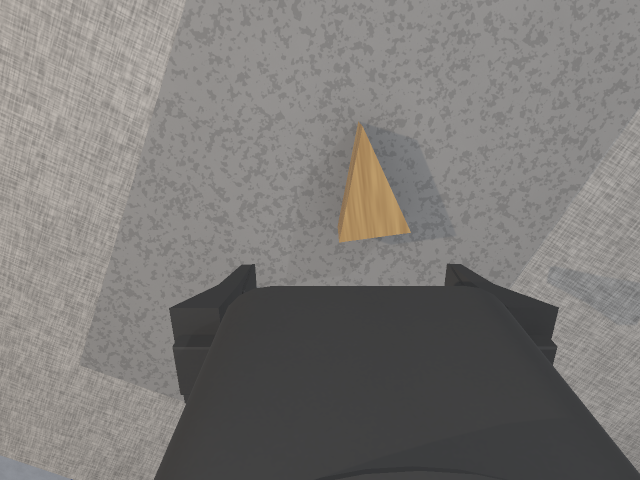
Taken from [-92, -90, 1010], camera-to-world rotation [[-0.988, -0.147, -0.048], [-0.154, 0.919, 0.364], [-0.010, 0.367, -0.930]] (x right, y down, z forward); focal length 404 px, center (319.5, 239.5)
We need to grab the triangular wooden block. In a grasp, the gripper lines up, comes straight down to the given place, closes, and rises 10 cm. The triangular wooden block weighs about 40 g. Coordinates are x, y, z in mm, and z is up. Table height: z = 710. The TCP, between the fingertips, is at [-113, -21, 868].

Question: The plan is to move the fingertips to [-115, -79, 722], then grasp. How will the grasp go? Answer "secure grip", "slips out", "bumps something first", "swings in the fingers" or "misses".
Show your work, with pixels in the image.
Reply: Open fingertips: [300, 104] and [410, 103]
Their height above the table: 12 mm
Way in: clear.
Between the pads: nothing. They close 6 mm to the side of it.
Answer: misses

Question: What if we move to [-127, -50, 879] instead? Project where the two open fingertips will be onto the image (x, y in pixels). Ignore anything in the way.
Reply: [298, 223] and [516, 222]
